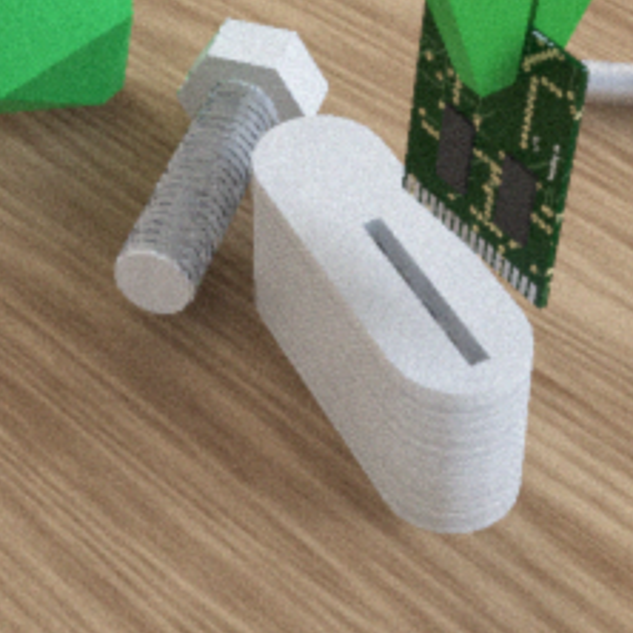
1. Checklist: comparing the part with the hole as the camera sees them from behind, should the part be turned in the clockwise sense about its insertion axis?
Yes

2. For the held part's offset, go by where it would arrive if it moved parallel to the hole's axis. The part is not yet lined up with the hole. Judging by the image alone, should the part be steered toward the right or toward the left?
Toward the left

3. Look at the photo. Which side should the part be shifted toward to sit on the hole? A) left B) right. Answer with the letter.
A

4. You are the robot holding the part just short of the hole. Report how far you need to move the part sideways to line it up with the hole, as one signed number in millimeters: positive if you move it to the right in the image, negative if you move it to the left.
-7.4 mm

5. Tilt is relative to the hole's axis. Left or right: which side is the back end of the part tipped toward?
Right

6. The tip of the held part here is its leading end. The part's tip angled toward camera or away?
toward

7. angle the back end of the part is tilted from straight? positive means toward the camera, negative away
-2°

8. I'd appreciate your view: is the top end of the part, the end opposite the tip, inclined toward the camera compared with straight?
No

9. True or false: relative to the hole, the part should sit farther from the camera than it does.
True

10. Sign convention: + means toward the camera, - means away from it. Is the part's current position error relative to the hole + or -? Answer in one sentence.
The error is +.

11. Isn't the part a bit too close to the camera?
Yes
